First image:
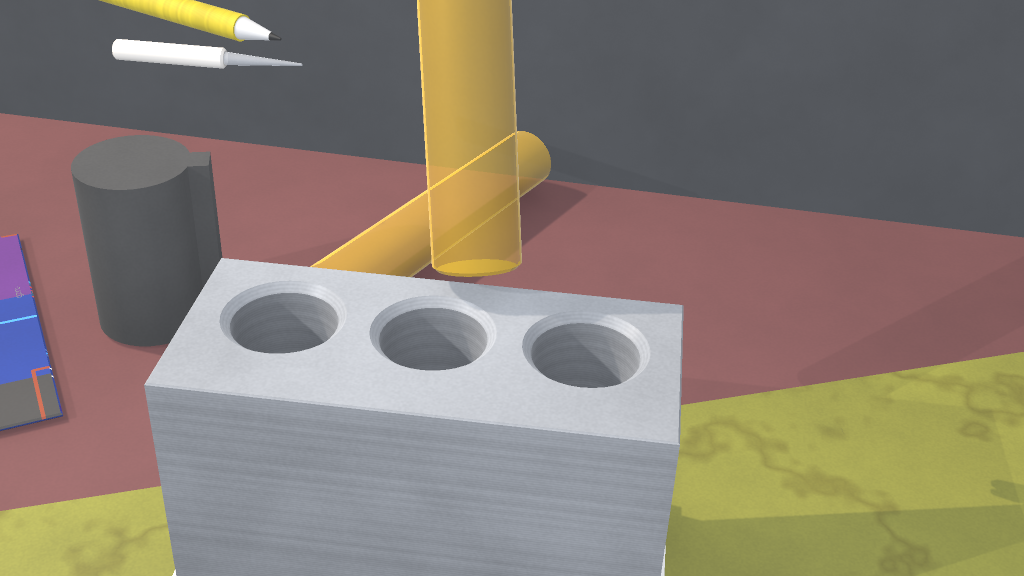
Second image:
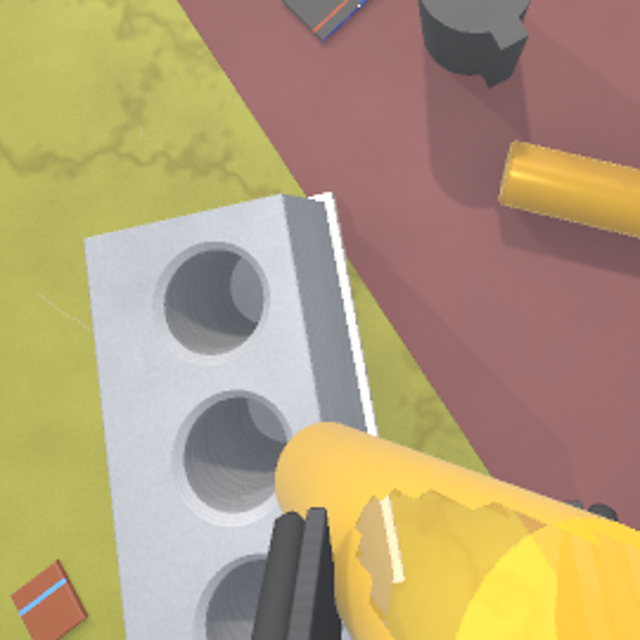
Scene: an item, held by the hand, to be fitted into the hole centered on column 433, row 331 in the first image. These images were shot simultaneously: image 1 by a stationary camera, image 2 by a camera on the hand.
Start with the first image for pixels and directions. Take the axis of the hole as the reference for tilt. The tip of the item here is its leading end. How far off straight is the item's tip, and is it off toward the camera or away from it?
20.9°, toward the camera
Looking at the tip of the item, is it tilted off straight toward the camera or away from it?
Toward
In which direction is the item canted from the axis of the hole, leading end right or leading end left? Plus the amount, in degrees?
3.6° right
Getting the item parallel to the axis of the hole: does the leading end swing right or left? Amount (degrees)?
3.6° left
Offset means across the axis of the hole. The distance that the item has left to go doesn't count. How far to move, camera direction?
19 mm toward the camera.
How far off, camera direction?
19 mm too far from the camera.
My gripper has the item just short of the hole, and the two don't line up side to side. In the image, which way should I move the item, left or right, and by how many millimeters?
Left, 10 mm
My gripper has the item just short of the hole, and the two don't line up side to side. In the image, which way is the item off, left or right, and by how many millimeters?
Right, 10 mm
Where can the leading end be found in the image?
[477, 267]
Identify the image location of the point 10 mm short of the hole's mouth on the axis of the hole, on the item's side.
[433, 293]
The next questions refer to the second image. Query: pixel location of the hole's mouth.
[233, 457]
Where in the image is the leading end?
[323, 475]
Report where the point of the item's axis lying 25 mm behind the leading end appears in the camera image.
[343, 492]
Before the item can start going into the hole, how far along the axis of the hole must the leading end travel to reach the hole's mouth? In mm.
5 mm
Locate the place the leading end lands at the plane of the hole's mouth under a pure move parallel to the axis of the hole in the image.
[326, 468]
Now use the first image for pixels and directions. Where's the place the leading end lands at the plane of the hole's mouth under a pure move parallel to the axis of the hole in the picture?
[476, 284]
